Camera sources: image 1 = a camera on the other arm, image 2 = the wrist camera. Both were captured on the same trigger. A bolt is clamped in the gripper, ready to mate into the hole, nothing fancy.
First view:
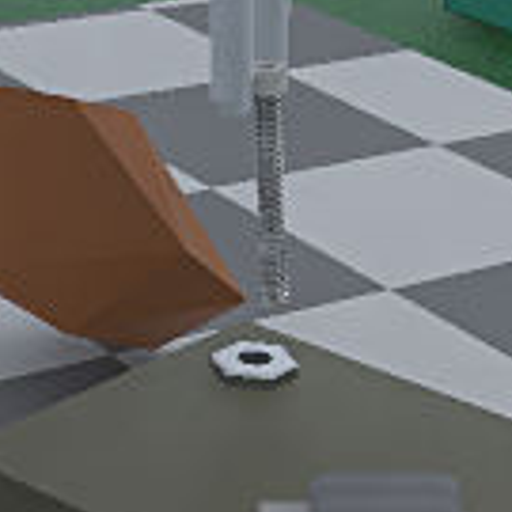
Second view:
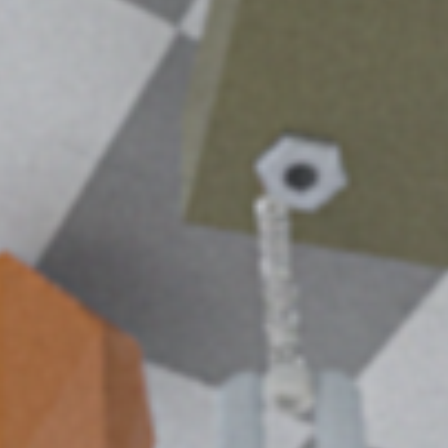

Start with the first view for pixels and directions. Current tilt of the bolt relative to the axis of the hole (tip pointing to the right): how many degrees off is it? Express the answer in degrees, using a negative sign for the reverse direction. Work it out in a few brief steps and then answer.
Tip at (274, 301)
20 mm back along its center line: (268, 127)
If it were straight, that would be at (284, 128)
The difference has a component of 16.7 px to the left
At about 9.34 px/mm, that's 16.7 / 9.34 = 1.8 mm
Its rear end leans asin(1.8 / 20) = 5° that way, so its tip points to the right
Answer: +5

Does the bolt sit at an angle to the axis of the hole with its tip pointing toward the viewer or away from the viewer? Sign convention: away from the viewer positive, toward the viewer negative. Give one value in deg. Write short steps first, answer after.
If it were straight, the bolt would be seen about 67° from end-on
It's seen about 68° from end-on
Its rear end leans 68 - 67 = 1° away from the viewer, so its tip points toward the viewer
Answer: -1

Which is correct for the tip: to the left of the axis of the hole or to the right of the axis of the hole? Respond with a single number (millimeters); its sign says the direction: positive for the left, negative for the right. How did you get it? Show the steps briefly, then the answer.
Tip at (274, 301), hole at (254, 357)
Gap along the axis ≈ 5.6 mm
Pushed straight in, it lands at (271, 347)
Its miss has a component of 15.7 px to the right
Scale that way ≈ 8.85 px/mm
Offset = 15.7 / 8.85 = 1.8 mm
Answer: -1.8

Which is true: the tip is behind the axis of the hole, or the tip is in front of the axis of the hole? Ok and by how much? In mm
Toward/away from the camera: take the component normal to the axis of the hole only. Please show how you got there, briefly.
The first view: tip at (274, 301), hole at (254, 357)
The second view: tip at (271, 206), hole at (301, 177)
Let g be the gap along the axis, d the offset away from the first view's camera, and s the offset to the right in the first view
s ≈ 1.8 mm
In the first view it looks 6.3 mm out along the axis: 0.91 g + 0.42 d = 6.3
In the second view it looks -3.4 mm across the axis (right is positive): -0.95 d - 0.31 s = -3.4
Solving: g = 5.5 mm, d = 3.0 mm
Answer: 3.0 mm behind
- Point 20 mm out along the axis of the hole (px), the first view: (264, 187)
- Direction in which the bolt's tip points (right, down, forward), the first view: [0.05, 0.86, 0.50]
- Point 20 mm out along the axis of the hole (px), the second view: (313, 299)
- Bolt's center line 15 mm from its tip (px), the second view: (281, 310)
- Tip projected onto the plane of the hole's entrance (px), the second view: (268, 174)
